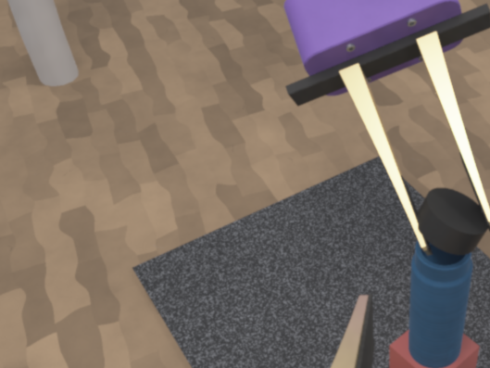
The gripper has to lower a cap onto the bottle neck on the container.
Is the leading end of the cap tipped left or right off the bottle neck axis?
Left
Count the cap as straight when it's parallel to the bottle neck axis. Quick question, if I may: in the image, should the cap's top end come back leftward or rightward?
It should come back 22° leftward.
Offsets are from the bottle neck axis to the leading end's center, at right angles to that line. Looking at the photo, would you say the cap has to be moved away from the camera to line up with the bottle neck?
Yes
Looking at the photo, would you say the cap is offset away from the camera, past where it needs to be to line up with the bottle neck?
No
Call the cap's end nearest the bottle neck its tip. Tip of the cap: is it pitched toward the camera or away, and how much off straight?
Toward, 11°
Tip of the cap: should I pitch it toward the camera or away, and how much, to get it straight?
Away, 11°
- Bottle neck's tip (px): (443, 247)
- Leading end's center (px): (445, 231)
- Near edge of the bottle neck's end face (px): (441, 268)
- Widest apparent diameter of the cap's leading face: 68 px
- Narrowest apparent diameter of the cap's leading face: 36 px
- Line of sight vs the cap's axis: 58°
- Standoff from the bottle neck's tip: 13.9 mm
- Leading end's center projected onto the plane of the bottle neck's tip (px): (443, 249)
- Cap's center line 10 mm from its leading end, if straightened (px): (446, 217)
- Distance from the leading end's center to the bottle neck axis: 1.3 mm
